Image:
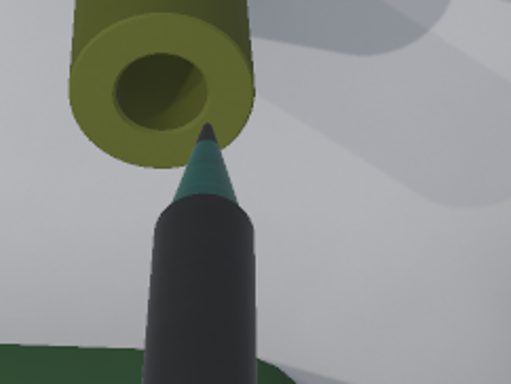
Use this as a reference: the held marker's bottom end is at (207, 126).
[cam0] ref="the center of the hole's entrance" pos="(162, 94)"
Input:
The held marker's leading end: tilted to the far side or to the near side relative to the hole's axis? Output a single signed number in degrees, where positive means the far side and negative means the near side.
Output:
6
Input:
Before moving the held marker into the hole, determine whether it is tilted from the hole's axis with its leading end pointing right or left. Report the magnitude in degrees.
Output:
2° right
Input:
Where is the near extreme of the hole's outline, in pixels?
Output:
(160, 56)
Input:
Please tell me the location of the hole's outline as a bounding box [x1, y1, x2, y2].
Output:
[116, 56, 207, 132]
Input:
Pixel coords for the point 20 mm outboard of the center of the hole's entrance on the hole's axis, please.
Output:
(162, 179)
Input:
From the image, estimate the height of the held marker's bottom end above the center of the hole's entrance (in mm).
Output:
9.1
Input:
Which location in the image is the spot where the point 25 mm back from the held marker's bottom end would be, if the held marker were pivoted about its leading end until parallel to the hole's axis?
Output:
(213, 242)
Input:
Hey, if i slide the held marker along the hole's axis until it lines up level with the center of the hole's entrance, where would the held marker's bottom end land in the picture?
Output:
(205, 90)
